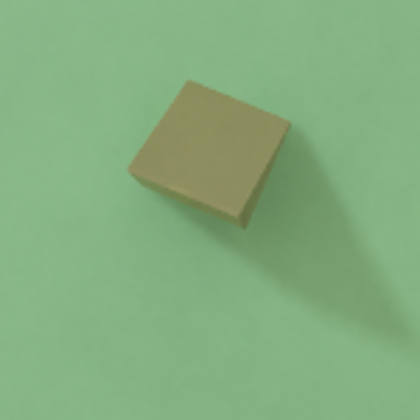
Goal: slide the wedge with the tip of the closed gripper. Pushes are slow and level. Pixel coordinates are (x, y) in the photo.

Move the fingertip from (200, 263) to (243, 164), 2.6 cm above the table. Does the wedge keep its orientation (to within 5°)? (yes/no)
no
